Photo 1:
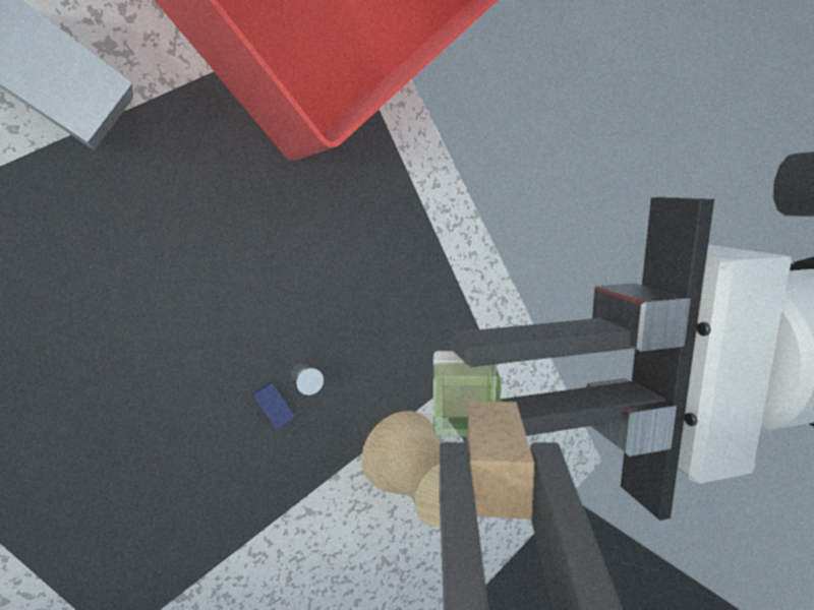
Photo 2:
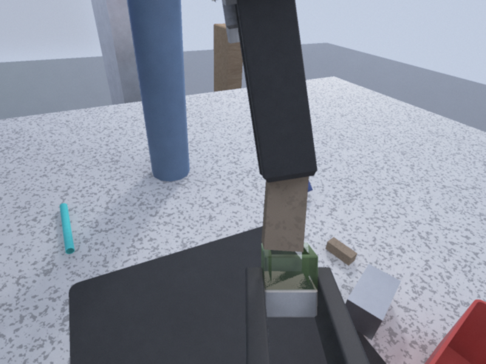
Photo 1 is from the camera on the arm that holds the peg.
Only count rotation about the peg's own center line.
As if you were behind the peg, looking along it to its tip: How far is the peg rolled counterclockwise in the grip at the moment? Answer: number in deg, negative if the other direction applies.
0
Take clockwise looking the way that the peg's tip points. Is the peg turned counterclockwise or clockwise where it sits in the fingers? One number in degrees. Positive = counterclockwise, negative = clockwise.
0
